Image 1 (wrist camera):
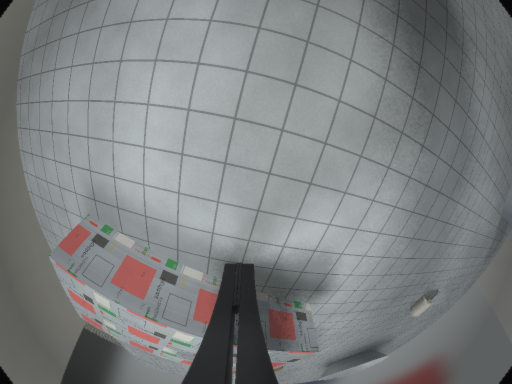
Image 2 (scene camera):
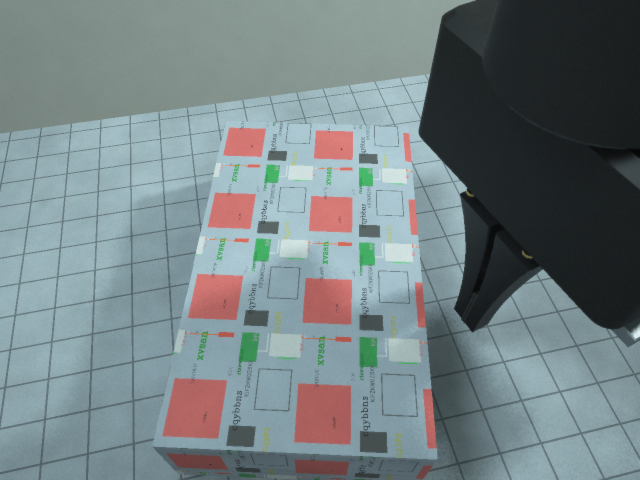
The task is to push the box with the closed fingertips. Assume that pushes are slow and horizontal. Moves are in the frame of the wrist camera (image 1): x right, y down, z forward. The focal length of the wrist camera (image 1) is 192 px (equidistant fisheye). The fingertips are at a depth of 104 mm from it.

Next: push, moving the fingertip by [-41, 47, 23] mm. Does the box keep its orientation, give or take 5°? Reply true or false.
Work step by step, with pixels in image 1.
The push goes from [240, 268] to [192, 306].
In image 1, it goes mostly left.
The center of mass is at [179, 325]. Projected to the push's height, it's at [182, 314].
The push's line passes through the center of mass.
Pushing left, through the center of mass, slides it with almost no turn.
Answer: true

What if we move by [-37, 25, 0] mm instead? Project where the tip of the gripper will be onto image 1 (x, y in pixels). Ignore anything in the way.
[184, 298]

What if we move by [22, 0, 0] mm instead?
[279, 267]

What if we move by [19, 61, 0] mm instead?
[270, 343]

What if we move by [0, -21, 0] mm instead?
[239, 233]

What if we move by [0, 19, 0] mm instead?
[240, 296]

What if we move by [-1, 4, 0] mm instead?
[237, 273]
